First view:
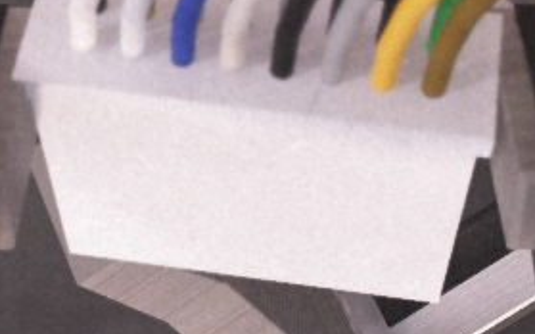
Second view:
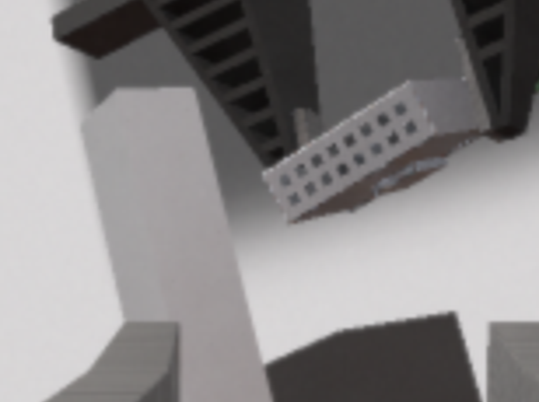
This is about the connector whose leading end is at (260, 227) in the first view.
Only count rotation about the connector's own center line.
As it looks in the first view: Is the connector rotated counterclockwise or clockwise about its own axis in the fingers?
clockwise

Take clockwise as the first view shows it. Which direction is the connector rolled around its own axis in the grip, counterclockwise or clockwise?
clockwise

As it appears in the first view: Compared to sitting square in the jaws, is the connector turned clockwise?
yes
